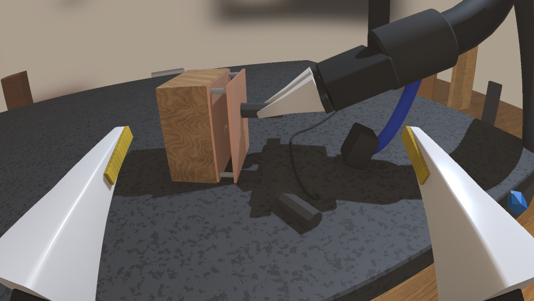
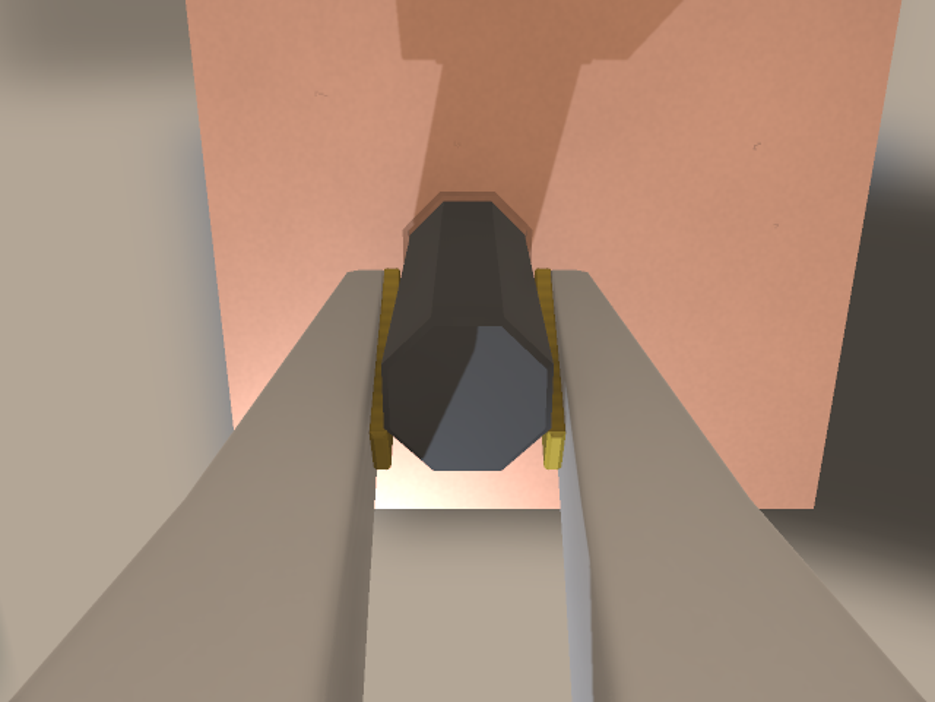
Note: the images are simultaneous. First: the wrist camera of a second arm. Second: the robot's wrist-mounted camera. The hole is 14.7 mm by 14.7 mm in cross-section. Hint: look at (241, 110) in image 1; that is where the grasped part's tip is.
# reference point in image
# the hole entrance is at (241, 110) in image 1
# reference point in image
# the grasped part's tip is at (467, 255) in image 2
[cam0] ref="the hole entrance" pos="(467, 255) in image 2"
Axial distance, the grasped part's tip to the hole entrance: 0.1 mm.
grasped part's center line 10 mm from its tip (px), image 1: (251, 110)
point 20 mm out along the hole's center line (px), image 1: (261, 110)
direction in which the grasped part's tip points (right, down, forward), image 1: [-1.00, -0.02, 0.10]
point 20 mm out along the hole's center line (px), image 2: (467, 309)
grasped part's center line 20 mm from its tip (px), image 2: (467, 310)
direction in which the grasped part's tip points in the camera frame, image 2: [0.00, -0.38, 0.92]
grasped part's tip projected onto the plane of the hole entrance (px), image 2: (467, 255)
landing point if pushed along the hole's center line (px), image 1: (241, 110)
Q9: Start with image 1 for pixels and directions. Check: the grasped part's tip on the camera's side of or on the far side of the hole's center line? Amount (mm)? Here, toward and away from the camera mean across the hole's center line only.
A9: 0.0 mm
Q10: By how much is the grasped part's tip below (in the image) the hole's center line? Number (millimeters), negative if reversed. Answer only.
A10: 0.0
